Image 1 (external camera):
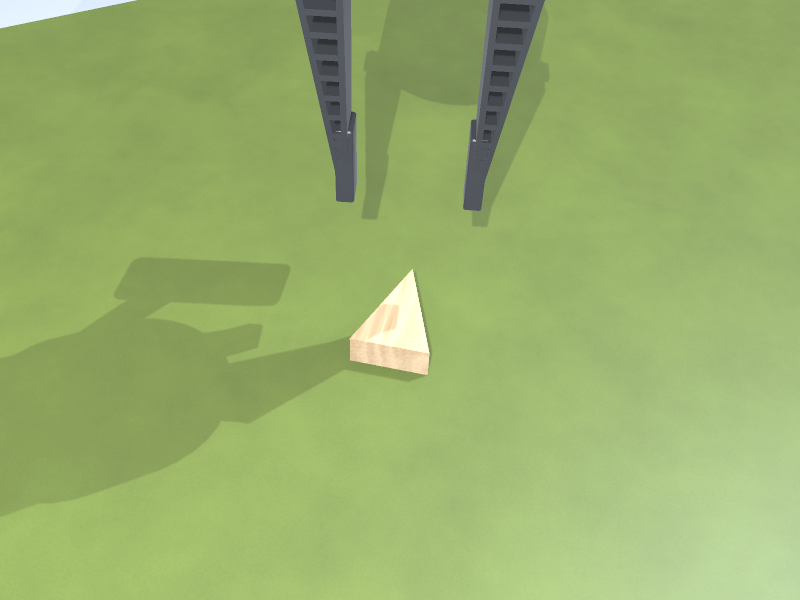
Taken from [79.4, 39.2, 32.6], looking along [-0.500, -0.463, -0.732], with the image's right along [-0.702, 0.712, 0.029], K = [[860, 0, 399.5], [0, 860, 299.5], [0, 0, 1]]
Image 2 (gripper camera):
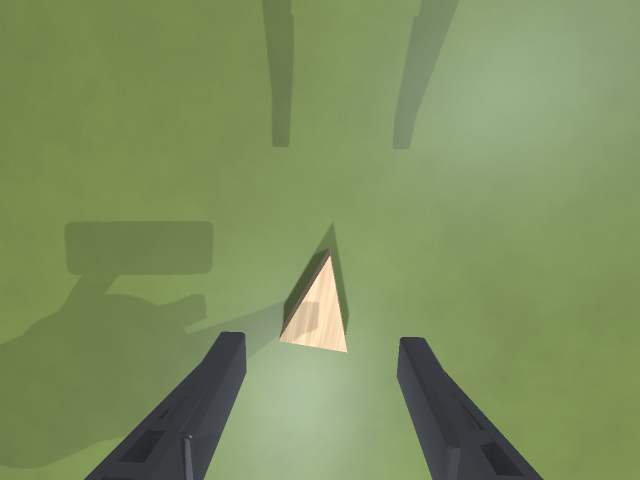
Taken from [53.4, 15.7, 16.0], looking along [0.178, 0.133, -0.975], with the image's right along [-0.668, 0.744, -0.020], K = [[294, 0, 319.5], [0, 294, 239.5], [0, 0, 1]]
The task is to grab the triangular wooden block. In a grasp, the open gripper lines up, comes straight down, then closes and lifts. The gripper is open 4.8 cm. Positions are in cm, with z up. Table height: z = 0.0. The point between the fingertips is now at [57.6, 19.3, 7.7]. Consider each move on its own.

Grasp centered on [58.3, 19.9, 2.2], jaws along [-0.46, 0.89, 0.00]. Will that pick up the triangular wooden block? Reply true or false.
false

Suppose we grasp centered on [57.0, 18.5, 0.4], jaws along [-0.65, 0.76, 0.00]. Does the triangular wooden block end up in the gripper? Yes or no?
Yes

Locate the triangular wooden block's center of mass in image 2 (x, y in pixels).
[318, 310]

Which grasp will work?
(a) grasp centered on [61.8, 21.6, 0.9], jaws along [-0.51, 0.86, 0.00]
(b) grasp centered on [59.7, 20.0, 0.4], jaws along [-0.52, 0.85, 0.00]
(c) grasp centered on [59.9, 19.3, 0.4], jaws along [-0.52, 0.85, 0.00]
(b)

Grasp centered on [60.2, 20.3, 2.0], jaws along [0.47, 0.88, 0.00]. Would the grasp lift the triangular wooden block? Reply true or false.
false

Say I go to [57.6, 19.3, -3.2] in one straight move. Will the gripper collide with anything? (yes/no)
yes
